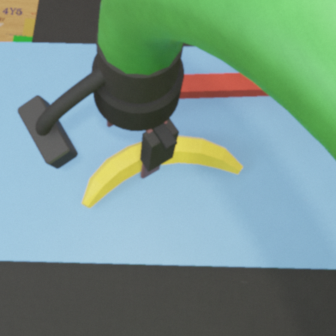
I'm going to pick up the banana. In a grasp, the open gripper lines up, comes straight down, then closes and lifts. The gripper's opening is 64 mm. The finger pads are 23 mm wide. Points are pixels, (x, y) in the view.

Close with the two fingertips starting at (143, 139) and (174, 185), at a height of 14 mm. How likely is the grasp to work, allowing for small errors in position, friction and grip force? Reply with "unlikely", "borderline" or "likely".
borderline
